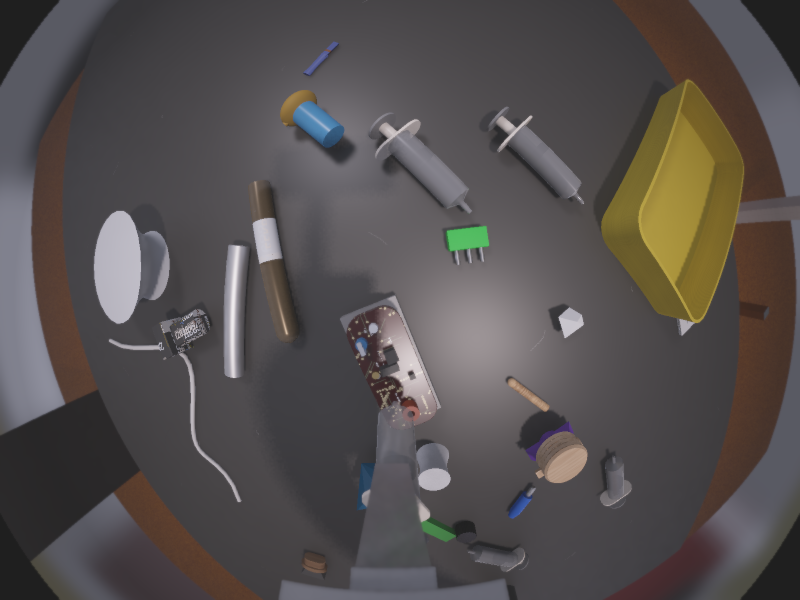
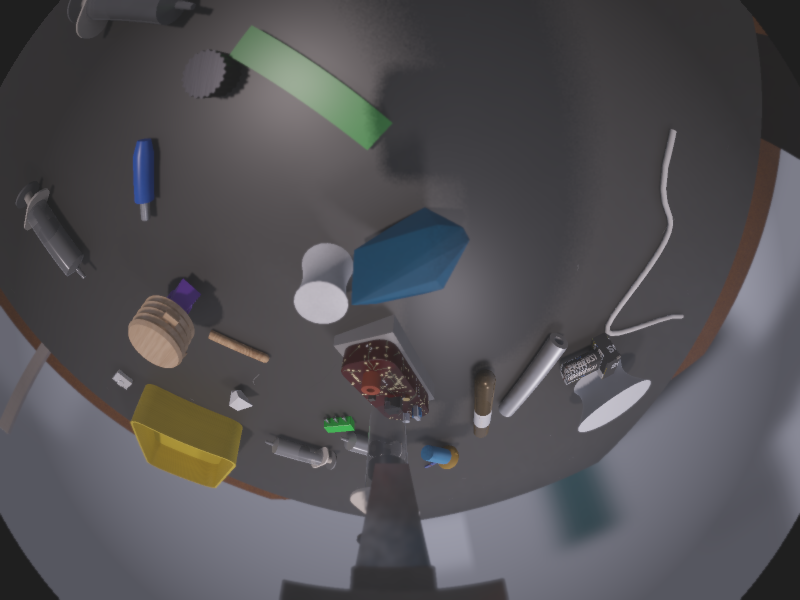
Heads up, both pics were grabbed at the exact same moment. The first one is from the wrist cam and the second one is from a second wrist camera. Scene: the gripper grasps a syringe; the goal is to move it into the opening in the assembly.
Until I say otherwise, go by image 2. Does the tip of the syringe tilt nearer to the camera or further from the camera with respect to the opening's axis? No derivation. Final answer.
Further
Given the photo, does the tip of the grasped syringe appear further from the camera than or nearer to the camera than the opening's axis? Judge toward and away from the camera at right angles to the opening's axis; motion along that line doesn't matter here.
Further
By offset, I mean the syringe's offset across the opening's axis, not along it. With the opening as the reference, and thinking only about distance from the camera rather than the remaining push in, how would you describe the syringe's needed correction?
Closer to the camera
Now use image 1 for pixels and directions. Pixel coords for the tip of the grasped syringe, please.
(395, 402)
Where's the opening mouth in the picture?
(411, 414)
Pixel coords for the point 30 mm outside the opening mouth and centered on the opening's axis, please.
(417, 440)
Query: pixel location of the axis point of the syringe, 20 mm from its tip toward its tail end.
(395, 429)
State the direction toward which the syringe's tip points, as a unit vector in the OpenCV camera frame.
[-0.03, -0.39, 0.92]
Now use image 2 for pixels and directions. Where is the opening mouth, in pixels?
(370, 390)
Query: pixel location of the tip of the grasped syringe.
(387, 402)
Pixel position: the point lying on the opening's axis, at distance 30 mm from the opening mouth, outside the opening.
(365, 441)
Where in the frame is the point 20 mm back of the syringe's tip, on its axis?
(387, 429)
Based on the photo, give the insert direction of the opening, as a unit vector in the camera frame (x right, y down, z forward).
[0.02, -0.67, 0.74]
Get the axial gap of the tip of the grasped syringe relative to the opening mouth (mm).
2.6
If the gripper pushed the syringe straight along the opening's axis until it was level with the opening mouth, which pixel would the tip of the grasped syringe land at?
(387, 398)
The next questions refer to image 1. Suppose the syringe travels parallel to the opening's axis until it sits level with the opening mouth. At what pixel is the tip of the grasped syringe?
(395, 400)
